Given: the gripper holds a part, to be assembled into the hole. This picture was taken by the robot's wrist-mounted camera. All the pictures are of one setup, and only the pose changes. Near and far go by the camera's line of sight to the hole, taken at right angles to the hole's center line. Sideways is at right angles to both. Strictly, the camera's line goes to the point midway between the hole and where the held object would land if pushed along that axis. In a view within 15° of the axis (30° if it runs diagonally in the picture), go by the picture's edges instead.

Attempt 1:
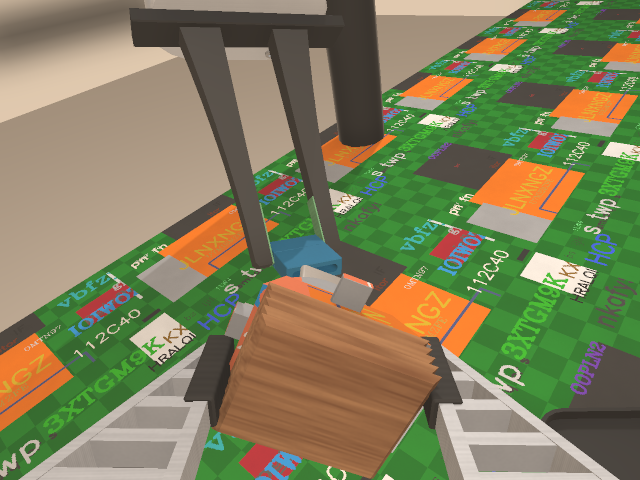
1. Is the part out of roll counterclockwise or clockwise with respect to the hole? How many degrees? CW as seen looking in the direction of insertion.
Clockwise, 23 degrees
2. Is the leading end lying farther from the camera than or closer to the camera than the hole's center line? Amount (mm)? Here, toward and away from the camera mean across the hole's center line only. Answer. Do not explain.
Closer, 2 mm
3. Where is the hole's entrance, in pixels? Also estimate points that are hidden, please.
(315, 271)
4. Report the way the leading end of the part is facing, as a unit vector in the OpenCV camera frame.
[0.01, -0.41, 0.91]

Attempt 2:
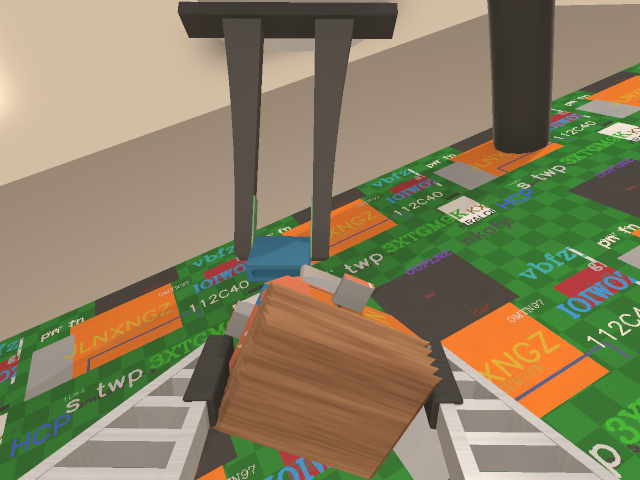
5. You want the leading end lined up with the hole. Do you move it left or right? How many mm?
Left, 16 mm
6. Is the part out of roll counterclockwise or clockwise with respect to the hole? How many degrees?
Clockwise, 24 degrees
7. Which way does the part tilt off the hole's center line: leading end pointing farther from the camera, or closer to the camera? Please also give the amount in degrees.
0 degrees
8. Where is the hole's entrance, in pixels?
(277, 273)
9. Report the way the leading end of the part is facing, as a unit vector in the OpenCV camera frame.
[0.01, -0.41, 0.91]
